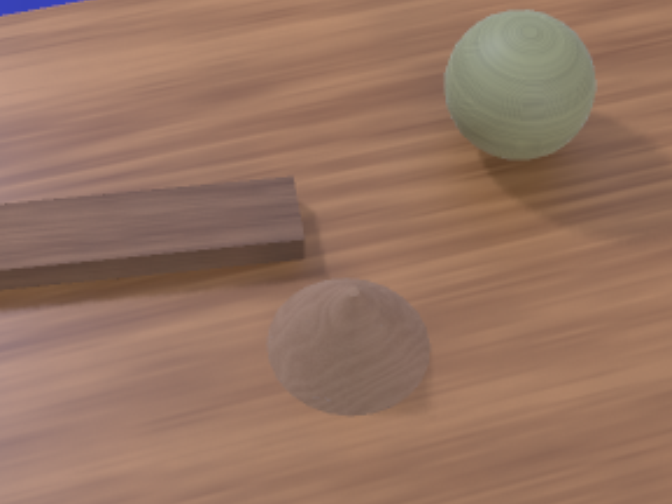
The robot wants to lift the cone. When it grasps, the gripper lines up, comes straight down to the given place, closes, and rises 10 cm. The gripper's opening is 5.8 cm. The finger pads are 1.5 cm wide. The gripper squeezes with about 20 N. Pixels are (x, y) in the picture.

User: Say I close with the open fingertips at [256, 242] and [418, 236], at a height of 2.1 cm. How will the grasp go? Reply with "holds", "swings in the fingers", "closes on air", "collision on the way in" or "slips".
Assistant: closes on air
